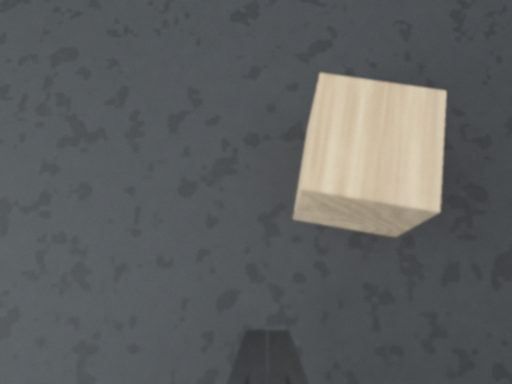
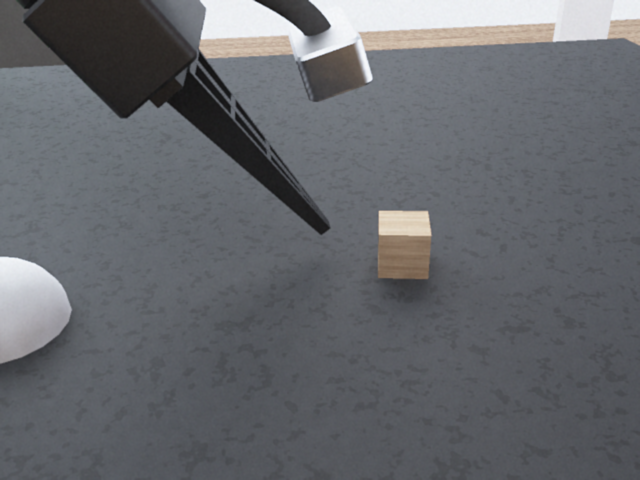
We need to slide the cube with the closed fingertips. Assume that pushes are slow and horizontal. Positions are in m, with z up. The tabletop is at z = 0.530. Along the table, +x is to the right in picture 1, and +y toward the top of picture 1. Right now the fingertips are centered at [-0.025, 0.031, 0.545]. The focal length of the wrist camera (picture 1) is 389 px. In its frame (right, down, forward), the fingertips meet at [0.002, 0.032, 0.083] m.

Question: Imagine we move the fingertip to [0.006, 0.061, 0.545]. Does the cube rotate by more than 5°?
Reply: Yes.

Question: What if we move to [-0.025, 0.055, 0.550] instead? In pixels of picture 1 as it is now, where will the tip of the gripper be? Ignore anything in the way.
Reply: [266, 225]

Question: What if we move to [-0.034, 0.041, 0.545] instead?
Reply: [223, 291]
